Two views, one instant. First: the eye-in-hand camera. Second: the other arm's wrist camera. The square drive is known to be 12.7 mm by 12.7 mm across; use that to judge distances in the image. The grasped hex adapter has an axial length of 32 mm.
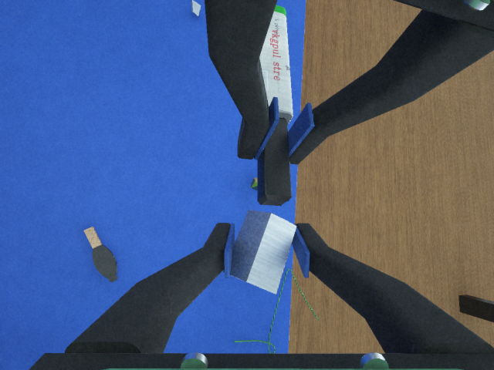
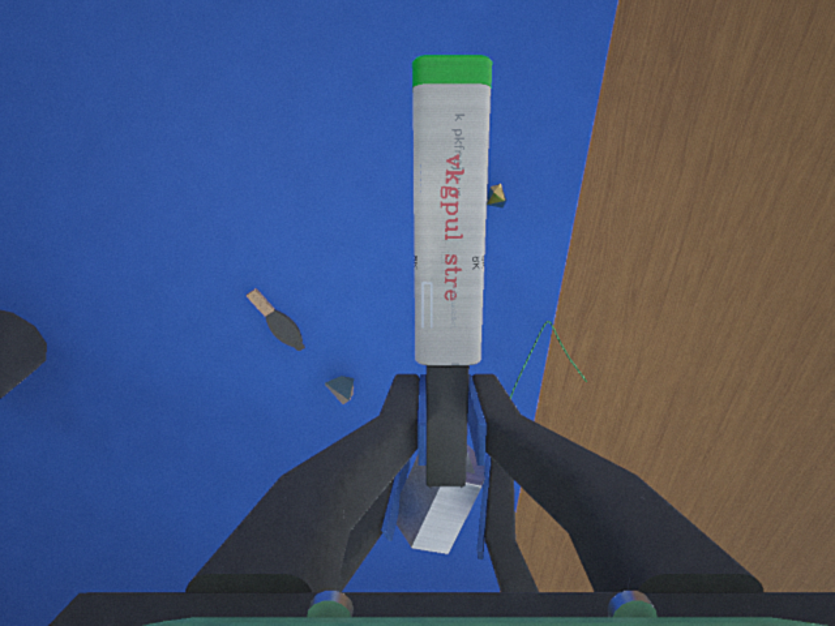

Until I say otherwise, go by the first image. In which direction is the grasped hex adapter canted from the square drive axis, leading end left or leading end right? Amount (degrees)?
right, 20°
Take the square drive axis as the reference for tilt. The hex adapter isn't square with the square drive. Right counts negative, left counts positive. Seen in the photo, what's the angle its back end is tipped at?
20°
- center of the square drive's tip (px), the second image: (445, 477)
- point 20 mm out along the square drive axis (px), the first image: (275, 248)
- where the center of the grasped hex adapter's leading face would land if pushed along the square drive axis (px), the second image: (455, 445)
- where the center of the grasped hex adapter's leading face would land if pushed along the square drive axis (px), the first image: (272, 211)
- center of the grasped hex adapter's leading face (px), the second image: (455, 458)
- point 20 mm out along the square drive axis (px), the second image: (444, 527)
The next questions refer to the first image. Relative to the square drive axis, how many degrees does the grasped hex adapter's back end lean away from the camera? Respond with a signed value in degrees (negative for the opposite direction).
-6
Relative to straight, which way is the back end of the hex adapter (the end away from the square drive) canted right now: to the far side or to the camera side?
Camera side
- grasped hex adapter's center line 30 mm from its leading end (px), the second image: (426, 518)
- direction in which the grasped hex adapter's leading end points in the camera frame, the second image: [0.36, -0.90, -0.24]
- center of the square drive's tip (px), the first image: (274, 202)
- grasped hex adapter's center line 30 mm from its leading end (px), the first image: (251, 279)
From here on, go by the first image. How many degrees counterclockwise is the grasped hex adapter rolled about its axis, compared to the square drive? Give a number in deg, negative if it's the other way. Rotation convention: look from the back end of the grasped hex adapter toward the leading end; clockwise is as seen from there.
-9
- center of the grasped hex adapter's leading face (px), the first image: (272, 221)
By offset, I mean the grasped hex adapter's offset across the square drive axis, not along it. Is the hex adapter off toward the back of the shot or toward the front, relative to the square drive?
Toward the back
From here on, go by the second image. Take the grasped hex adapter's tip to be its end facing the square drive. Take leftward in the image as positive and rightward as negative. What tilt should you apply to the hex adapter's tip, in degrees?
21°
